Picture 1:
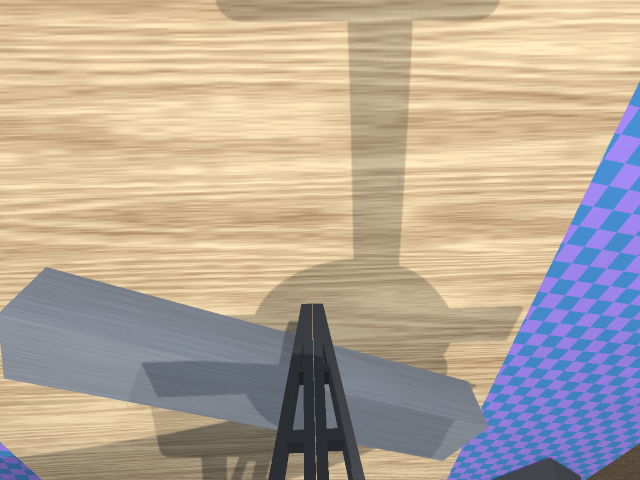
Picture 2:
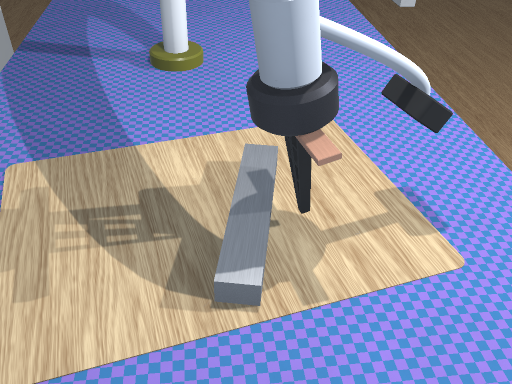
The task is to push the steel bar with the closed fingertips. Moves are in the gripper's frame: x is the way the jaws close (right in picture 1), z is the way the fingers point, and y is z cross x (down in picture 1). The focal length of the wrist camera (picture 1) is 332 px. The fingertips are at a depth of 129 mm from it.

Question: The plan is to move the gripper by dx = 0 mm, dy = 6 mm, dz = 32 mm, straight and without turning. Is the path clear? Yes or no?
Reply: No

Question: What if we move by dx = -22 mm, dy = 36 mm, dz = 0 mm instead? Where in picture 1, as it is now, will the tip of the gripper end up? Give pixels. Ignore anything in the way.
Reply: [266, 356]

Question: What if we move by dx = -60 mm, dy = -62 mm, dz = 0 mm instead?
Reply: [74, 177]
